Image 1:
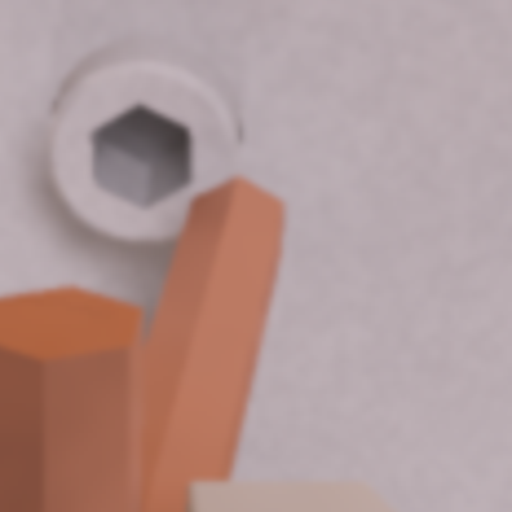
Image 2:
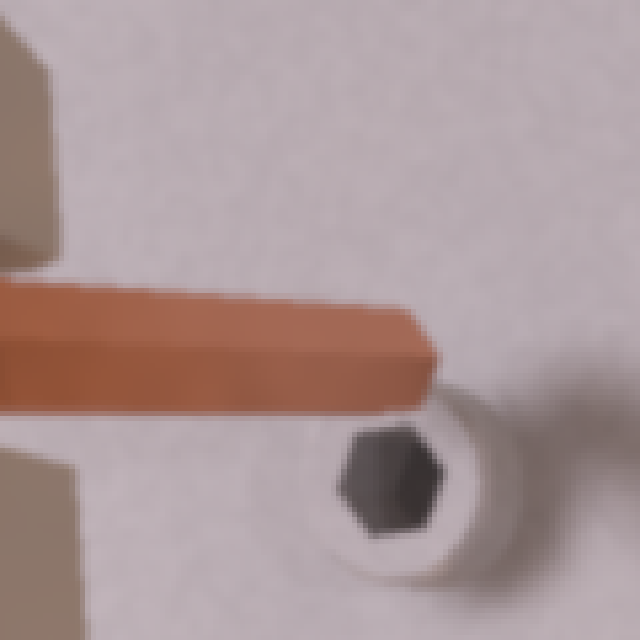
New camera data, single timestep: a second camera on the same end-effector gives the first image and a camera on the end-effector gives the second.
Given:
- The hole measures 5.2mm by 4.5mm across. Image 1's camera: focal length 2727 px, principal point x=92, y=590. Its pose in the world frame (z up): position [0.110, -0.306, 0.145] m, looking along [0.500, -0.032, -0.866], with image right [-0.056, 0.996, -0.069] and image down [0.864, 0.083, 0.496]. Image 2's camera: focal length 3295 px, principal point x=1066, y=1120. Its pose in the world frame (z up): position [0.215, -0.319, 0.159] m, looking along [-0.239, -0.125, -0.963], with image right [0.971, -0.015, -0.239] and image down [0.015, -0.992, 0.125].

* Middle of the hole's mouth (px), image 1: x=142, y=157
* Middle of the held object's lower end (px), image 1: x=238, y=222
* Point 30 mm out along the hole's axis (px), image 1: x=96, y=458
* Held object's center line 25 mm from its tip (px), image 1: x=168, y=480
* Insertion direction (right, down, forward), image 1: [0.07, -0.50, 0.87]
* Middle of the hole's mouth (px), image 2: x=390, y=480
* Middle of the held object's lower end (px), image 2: x=391, y=362
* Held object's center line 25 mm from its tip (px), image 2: x=77, y=350
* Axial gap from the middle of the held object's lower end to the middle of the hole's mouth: 2.9 mm
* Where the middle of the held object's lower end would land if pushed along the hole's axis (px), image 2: x=421, y=369
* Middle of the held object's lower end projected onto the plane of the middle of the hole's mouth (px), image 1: x=239, y=198

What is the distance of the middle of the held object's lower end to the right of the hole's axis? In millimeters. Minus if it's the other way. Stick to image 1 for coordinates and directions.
+4.6

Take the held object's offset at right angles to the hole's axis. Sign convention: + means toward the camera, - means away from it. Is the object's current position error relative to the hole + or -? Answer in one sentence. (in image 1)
The error is -.
